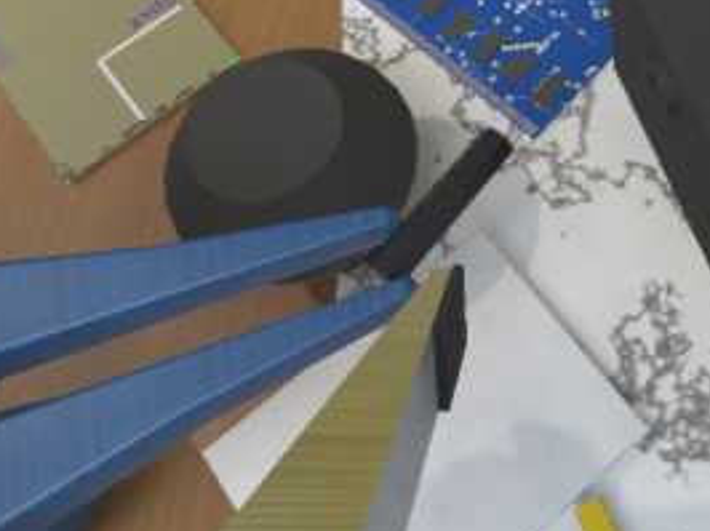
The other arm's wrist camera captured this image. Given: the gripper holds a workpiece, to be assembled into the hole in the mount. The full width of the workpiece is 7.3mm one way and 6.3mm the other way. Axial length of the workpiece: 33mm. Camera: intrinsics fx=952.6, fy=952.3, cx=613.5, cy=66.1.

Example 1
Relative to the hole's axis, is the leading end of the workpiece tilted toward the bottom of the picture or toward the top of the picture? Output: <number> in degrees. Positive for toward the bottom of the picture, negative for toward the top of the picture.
-26.5

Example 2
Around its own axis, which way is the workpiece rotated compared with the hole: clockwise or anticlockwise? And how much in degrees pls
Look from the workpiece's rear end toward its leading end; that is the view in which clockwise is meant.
Can't tell exactly from this view: probably between 27.0° clockwise and 5.0° anticlockwise. I'd look again from closer, or from another side.

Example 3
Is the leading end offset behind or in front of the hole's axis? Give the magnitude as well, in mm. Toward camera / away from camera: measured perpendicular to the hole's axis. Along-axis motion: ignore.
Unclear from this view: somewhere between 6.0 mm in front and 6.0 mm behind. I'd look again from closer, or from another side.

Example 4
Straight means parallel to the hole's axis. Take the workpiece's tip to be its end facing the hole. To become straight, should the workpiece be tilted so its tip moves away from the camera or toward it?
It should be tilted so its tip moves toward the camera.

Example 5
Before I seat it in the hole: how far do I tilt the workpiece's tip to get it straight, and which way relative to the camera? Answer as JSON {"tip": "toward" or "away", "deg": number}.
{"tip": "toward", "deg": 22.4}
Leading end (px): (499, 138)
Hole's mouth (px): (654, 87)
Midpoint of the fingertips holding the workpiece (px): (408, 254)
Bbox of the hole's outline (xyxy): [646, 71, 661, 104]
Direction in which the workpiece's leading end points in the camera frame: [0.56, -0.68, 0.47]
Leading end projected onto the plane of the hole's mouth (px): (654, 77)
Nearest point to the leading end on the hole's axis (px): (502, 147)
